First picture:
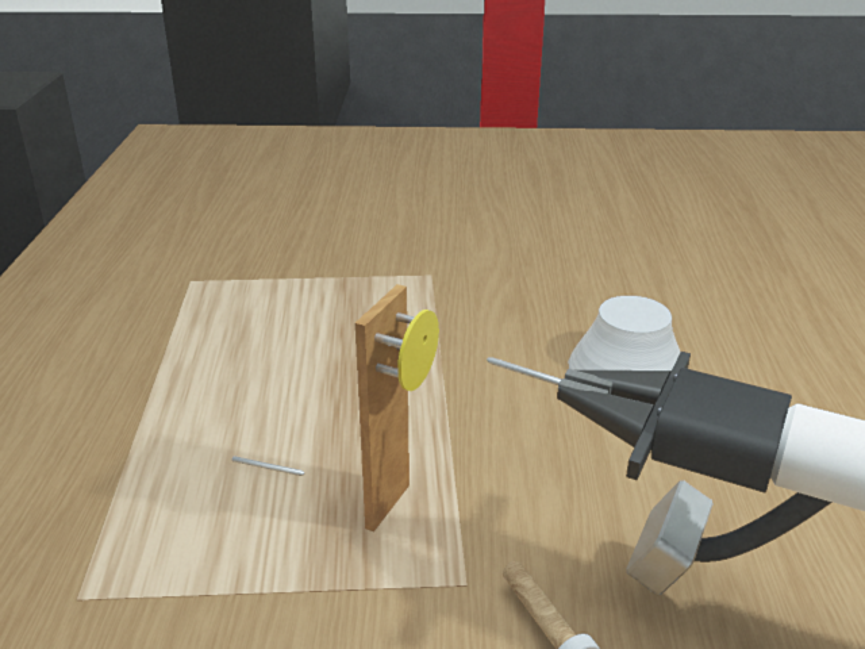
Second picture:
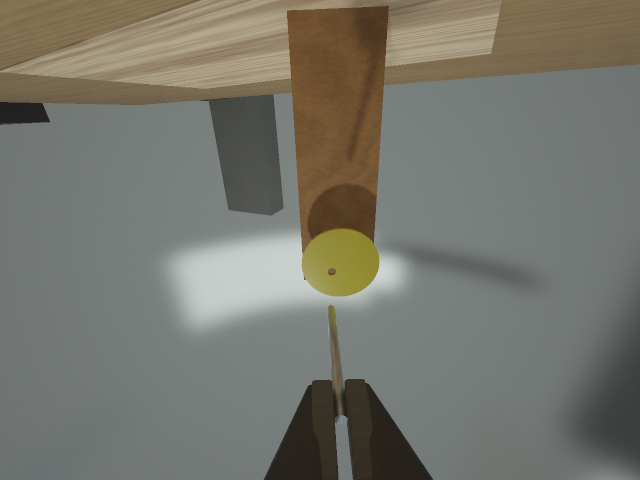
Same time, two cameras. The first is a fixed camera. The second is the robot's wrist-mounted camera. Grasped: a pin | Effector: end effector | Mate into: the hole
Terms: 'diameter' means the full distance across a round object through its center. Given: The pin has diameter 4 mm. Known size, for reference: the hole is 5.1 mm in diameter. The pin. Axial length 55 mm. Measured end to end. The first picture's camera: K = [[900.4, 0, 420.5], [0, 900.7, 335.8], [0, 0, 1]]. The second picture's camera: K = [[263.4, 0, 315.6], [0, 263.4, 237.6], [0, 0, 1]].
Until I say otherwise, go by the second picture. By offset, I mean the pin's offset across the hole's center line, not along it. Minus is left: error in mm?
-2.5 mm

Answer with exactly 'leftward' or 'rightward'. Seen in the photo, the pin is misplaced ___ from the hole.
leftward

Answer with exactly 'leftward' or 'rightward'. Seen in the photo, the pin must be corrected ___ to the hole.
rightward

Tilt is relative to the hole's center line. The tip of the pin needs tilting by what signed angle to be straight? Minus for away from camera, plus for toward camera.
+3°

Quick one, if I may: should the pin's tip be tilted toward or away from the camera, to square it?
Toward

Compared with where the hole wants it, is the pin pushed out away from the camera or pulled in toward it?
Pulled in

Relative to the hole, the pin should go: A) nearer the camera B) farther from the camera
B

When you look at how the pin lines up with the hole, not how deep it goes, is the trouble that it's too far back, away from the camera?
No
